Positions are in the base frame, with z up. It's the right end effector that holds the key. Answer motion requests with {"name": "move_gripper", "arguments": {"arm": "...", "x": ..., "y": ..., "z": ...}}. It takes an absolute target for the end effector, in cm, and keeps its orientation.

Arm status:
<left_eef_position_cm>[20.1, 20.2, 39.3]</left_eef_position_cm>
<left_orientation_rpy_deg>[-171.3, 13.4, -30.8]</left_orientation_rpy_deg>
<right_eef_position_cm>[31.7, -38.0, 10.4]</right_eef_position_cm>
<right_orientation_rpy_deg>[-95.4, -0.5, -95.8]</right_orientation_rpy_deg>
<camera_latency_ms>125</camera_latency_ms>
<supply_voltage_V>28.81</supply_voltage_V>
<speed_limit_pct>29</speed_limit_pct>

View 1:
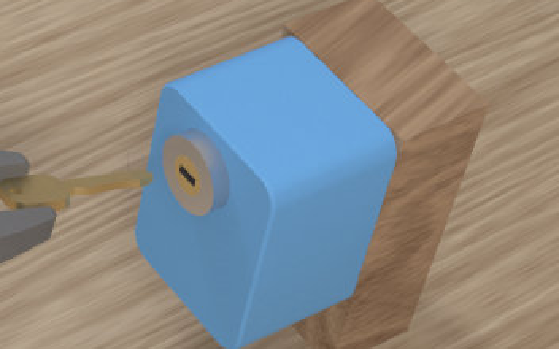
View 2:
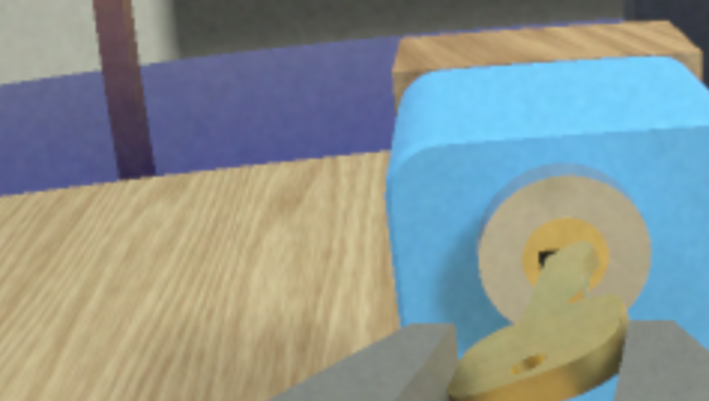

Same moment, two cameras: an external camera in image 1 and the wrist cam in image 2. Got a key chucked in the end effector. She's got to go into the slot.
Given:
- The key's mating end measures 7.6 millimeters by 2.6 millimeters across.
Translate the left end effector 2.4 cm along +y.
{"name": "move_gripper", "arguments": {"arm": "left", "x": 20.1, "y": 22.6, "z": 39.3}}
